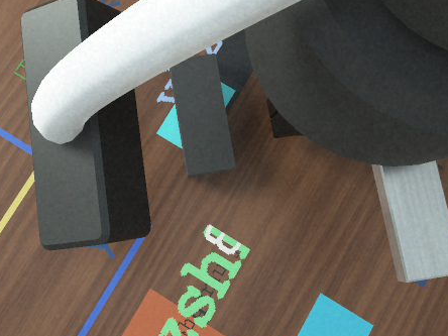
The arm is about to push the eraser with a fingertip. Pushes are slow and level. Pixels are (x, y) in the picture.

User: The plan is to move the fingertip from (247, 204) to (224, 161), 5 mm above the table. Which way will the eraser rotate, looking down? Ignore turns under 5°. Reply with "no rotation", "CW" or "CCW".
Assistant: no rotation
